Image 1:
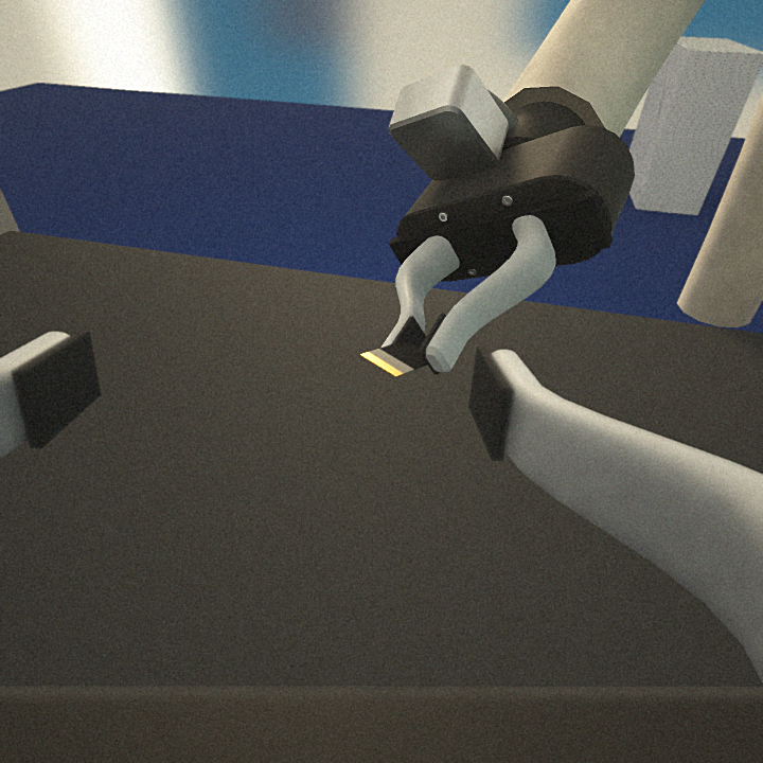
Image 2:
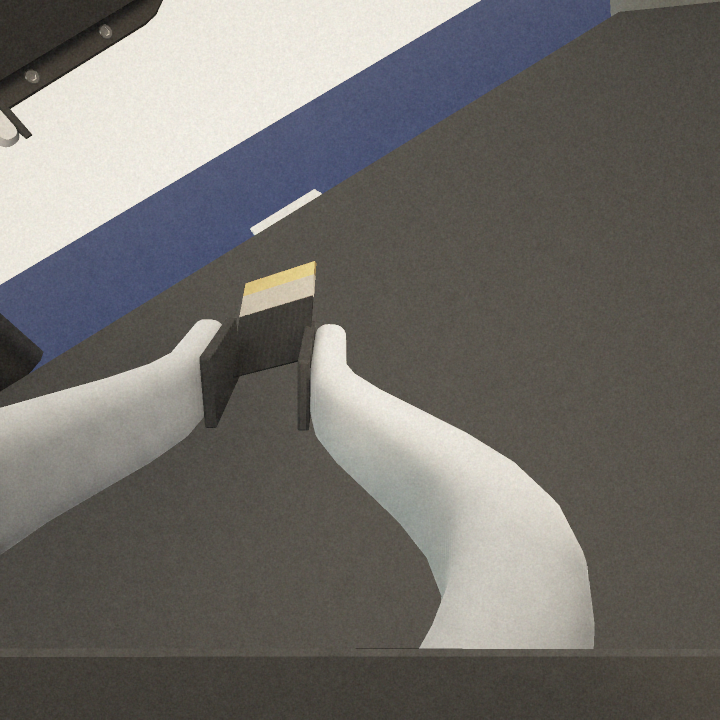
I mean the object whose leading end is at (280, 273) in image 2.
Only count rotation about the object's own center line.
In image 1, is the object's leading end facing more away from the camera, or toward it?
toward

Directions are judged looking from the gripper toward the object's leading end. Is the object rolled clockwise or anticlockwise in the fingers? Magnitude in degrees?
27.1 degrees anticlockwise
